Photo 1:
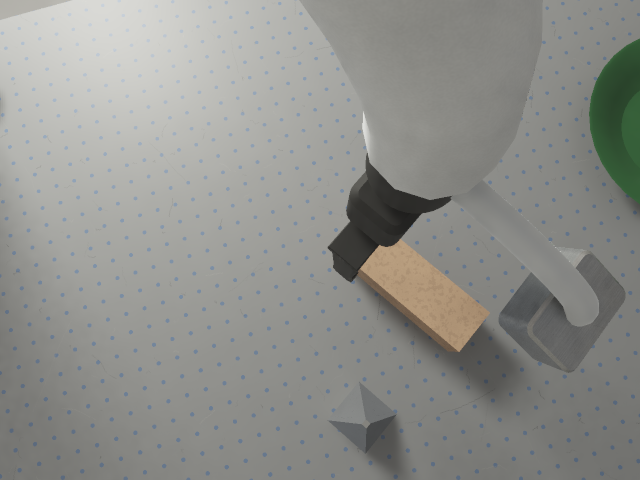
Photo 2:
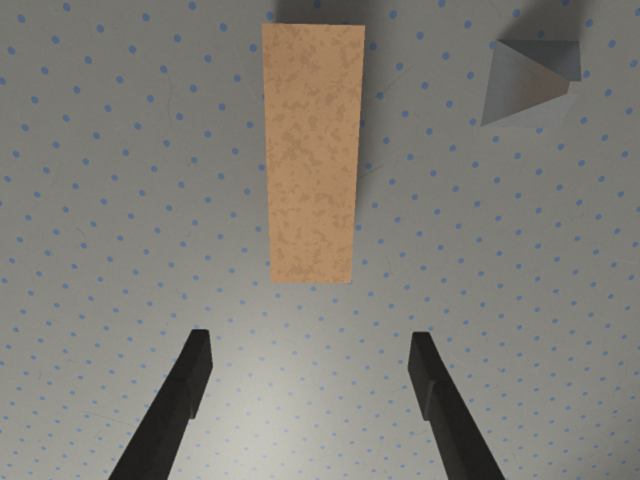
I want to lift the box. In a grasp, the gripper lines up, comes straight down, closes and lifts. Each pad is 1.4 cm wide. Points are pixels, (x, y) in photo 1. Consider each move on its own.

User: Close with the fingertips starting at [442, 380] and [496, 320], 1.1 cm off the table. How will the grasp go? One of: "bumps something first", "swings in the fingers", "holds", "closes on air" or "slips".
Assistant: closes on air

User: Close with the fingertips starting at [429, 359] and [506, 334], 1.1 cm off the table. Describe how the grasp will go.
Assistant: It slips out as the fingers close.

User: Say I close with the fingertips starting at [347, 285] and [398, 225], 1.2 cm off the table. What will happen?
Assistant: It's held firmly, and lifts cleanly.

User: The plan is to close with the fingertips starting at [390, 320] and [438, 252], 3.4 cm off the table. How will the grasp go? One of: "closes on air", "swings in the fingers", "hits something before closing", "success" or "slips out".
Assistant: success

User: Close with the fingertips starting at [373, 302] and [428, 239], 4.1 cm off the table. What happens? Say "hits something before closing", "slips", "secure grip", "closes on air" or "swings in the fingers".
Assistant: closes on air

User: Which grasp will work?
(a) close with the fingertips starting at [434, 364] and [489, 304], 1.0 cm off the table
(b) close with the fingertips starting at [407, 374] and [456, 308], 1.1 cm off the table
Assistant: (a)

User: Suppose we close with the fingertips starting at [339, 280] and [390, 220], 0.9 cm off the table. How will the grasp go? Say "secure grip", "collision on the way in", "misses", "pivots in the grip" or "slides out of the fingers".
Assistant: secure grip

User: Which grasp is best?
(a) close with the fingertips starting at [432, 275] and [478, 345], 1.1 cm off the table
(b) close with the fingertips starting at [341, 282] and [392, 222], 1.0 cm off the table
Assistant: (b)

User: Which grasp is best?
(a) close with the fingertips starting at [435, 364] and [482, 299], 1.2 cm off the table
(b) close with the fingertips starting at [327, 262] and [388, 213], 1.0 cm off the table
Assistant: (a)
